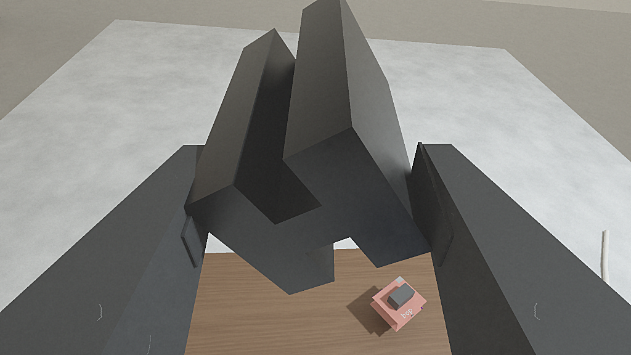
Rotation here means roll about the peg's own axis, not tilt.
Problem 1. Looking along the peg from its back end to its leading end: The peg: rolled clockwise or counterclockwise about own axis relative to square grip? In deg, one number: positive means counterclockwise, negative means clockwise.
31.2
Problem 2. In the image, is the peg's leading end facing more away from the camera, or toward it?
Away
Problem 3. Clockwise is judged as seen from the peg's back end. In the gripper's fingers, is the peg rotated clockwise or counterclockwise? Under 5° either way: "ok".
Counterclockwise
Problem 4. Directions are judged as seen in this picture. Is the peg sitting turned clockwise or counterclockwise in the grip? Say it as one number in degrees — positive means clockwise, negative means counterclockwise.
-31.2
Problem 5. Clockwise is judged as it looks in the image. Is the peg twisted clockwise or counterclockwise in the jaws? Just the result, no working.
Counterclockwise
